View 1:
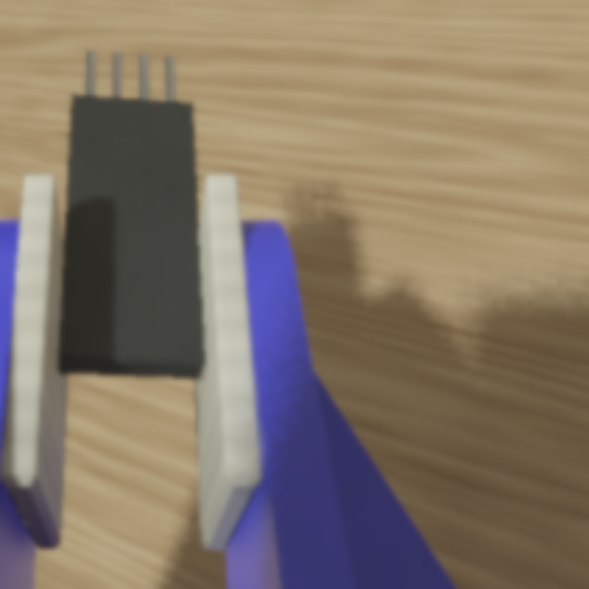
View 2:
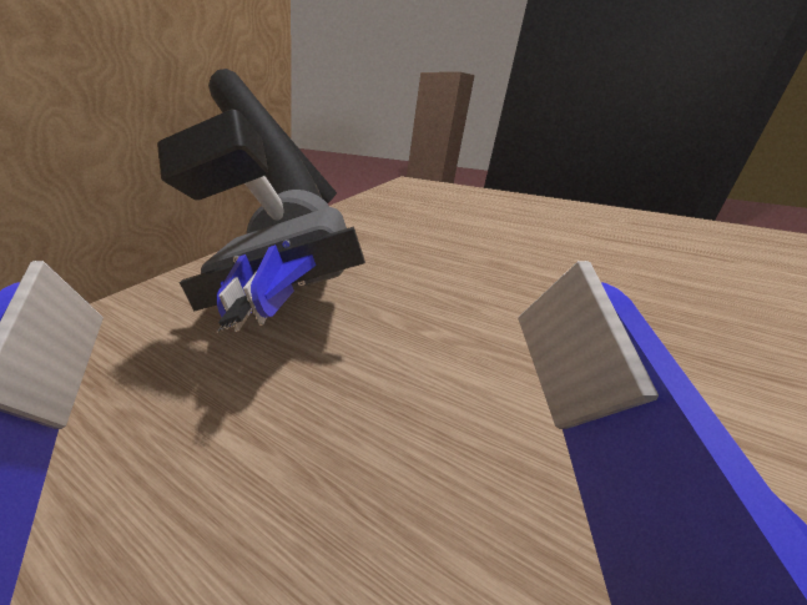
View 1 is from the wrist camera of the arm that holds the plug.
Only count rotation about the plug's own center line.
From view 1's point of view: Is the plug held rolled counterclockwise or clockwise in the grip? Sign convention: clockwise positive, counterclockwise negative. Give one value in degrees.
+6
